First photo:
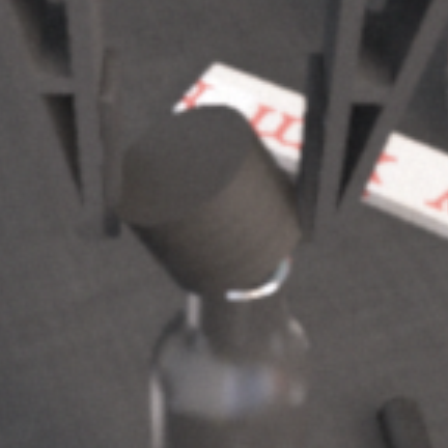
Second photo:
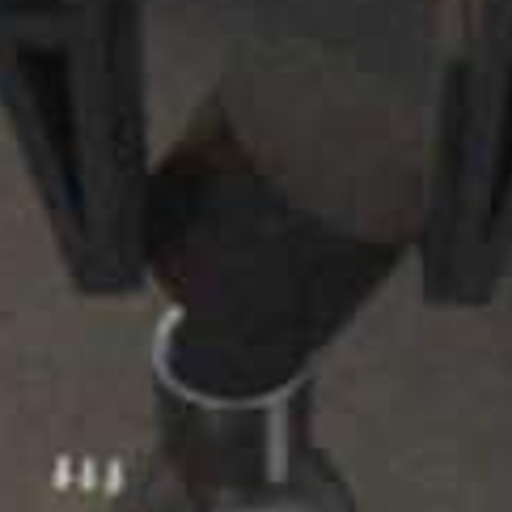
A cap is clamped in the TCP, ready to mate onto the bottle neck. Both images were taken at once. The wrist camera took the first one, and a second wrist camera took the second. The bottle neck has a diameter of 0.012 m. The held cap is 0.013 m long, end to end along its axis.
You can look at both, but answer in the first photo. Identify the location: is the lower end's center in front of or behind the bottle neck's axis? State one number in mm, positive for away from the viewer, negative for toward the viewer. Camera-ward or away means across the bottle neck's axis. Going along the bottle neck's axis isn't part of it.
-2
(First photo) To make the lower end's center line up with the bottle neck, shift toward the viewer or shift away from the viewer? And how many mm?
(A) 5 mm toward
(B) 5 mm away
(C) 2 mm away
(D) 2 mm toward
C
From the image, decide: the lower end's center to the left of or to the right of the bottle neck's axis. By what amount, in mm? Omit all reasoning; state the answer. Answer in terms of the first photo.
0 mm
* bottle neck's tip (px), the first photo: [238, 256]
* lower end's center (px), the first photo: [236, 237]
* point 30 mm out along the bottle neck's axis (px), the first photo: [249, 58]
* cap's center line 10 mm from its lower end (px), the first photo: [193, 179]
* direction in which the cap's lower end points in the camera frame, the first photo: [0.48, 0.44, 0.76]
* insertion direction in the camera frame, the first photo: [-0.02, 0.47, 0.88]
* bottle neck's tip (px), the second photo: [233, 343]
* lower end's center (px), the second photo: [239, 263]
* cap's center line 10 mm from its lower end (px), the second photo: [312, 168]
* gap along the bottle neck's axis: 6 mm
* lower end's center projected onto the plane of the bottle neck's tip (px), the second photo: [239, 322]
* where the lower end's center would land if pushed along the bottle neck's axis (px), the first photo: [234, 270]
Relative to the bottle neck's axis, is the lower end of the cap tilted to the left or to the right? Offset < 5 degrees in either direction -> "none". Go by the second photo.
left
